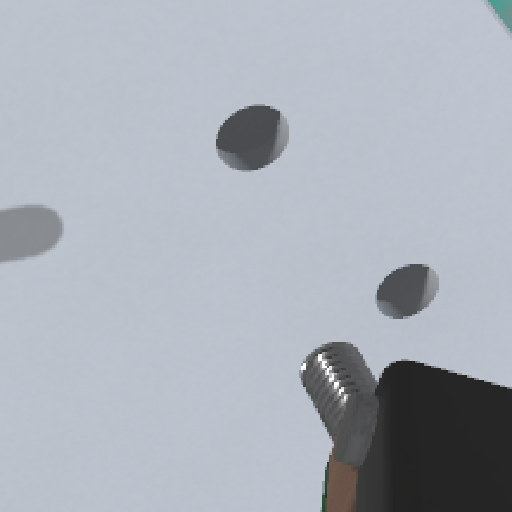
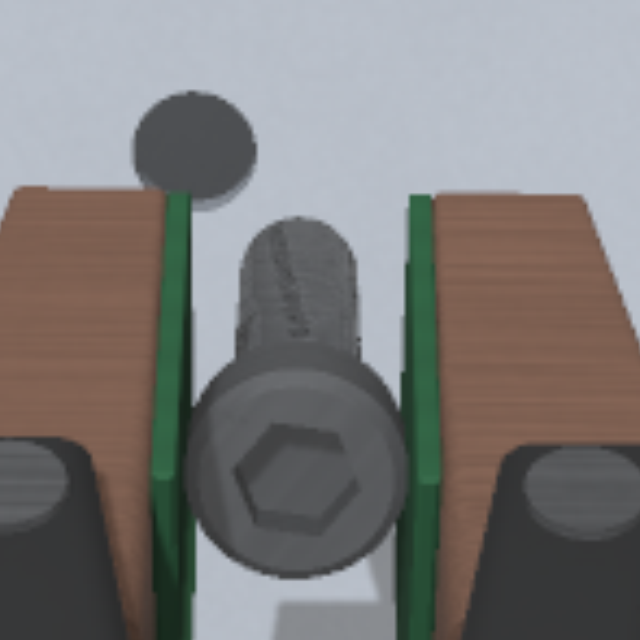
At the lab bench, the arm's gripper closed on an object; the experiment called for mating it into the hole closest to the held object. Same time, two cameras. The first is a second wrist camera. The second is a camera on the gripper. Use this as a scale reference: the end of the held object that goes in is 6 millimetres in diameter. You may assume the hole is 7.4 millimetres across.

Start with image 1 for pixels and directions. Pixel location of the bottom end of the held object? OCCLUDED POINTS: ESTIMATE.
(330, 365)
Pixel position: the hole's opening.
(253, 138)
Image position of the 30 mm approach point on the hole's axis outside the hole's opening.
(363, 335)
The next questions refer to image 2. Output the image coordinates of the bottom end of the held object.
(298, 270)
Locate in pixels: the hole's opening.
(194, 152)
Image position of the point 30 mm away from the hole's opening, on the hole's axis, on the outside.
(174, 288)
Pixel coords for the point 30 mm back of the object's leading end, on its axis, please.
(296, 455)
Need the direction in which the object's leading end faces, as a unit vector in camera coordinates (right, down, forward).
[-0.02, -0.30, 0.95]
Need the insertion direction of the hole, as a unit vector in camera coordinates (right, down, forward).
[-0.02, -0.30, 0.95]
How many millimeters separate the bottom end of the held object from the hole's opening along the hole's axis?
26.5 mm
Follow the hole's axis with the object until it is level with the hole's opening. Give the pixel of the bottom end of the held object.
(300, 152)
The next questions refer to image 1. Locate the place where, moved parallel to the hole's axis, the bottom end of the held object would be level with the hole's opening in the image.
(237, 192)
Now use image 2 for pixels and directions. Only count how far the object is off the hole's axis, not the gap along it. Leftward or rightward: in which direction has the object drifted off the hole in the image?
Rightward
